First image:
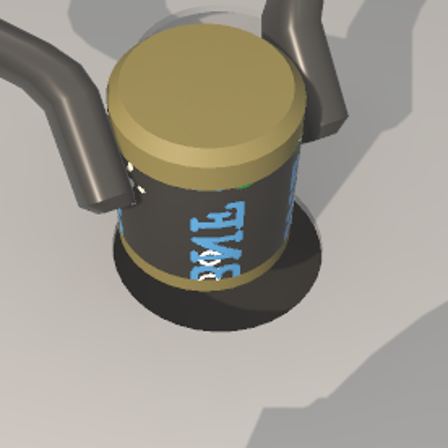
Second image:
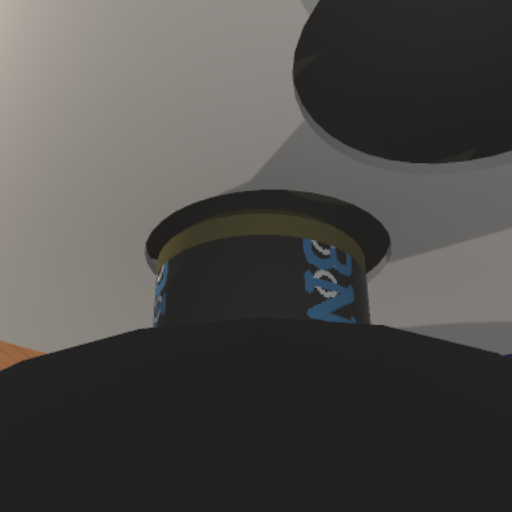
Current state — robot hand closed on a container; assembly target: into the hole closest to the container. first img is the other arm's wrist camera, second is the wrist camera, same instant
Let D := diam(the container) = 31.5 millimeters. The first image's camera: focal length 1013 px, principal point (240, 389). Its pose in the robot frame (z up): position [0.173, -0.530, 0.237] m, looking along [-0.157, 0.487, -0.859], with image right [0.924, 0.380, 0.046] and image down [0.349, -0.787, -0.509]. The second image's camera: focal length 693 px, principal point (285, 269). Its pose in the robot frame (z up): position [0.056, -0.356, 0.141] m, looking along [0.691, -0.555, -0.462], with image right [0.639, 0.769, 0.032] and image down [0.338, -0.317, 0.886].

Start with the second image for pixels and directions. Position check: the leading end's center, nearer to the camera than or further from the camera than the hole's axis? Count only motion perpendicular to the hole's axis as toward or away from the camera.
nearer
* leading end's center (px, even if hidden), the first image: (204, 228)
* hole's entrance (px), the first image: (218, 244)
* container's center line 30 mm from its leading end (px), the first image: (206, 107)
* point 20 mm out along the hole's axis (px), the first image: (221, 169)
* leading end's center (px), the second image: (261, 257)
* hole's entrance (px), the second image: (269, 258)
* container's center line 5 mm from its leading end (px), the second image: (261, 286)
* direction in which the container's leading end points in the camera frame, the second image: [-0.03, -0.89, 0.46]
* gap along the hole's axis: 1.5 mm
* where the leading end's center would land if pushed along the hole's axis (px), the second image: (261, 248)
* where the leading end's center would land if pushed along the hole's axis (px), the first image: (204, 234)
